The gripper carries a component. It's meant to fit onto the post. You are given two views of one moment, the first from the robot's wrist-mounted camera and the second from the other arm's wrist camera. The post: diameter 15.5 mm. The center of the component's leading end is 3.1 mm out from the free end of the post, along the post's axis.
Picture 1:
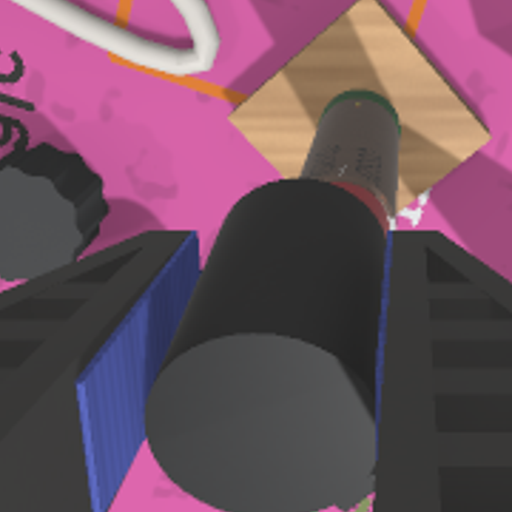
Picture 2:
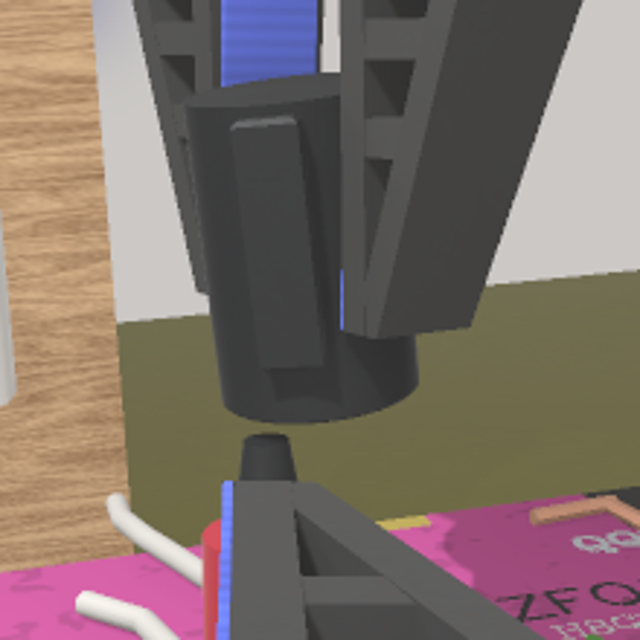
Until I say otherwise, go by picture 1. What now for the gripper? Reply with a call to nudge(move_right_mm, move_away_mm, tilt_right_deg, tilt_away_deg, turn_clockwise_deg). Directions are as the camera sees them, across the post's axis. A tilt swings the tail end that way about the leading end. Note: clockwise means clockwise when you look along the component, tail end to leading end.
nudge(4.0, 7.6, -1, -5, 0)

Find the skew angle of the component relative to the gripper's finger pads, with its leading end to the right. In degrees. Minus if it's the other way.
0
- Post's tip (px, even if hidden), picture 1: (325, 304)
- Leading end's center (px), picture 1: (303, 254)
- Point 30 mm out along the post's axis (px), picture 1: (295, 454)
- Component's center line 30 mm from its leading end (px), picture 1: (266, 422)
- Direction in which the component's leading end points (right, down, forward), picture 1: [-0.01, -0.44, 0.90]
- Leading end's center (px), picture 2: (320, 390)
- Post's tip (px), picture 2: (266, 439)
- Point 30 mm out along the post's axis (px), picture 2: (251, 139)
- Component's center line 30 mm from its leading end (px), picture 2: (288, 101)
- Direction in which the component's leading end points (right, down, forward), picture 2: [0.12, 0.93, 0.34]
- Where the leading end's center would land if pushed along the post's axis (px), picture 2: (321, 419)
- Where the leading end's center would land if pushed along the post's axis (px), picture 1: (306, 244)
